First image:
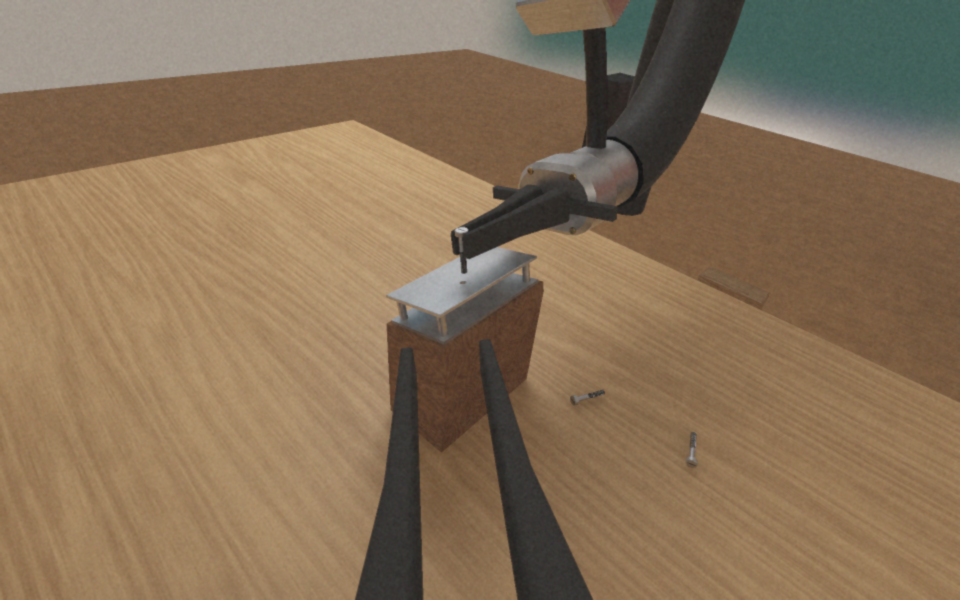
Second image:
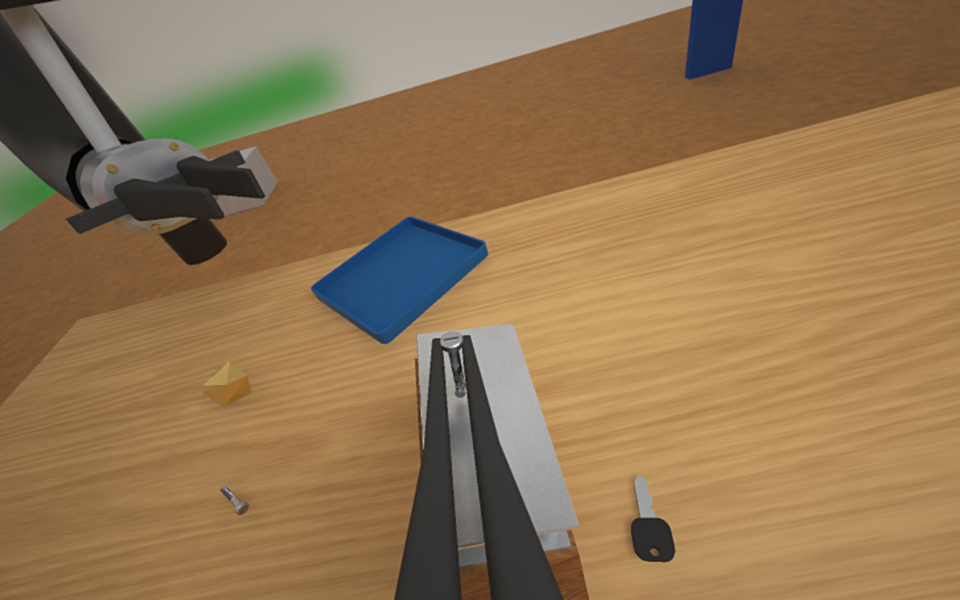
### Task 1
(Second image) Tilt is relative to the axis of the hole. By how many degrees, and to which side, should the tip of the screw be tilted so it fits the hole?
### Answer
5° to the left
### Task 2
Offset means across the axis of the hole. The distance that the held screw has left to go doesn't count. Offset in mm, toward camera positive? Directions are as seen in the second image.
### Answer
2.0 mm
